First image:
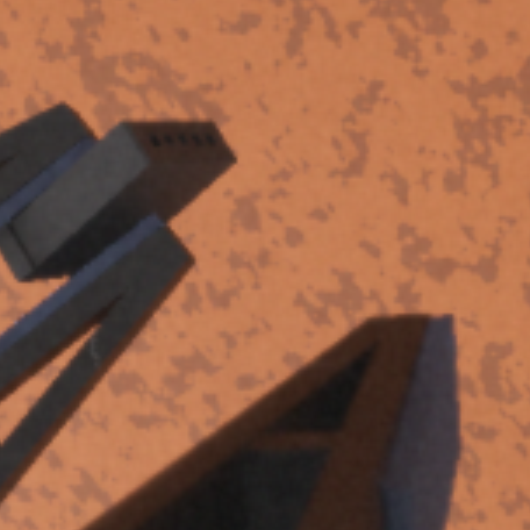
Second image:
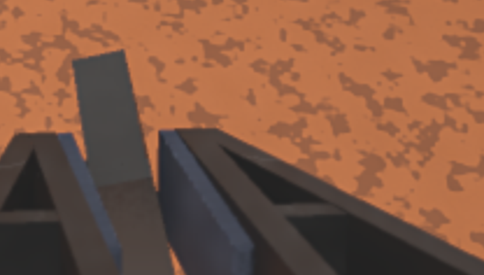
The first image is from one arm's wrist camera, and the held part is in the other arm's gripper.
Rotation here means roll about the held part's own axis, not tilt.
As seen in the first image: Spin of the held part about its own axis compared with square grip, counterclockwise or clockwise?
clockwise
